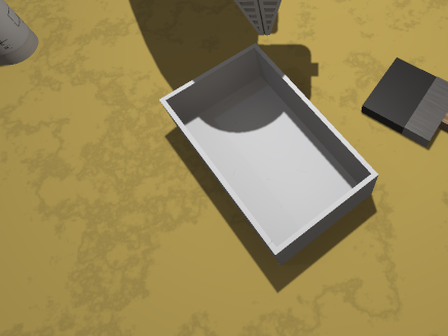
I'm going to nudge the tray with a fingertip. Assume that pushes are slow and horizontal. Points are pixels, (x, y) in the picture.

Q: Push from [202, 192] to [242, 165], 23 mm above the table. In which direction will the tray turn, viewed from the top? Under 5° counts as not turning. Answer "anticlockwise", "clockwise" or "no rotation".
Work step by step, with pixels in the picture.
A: In the picture, it goes mostly right.
The center of mass is at [268, 151]. Projected to the push's height, it's at [267, 147].
The push's line passes through the center of mass.
Pushing right, through the center of mass, slides it with almost no turn.
Answer: no rotation
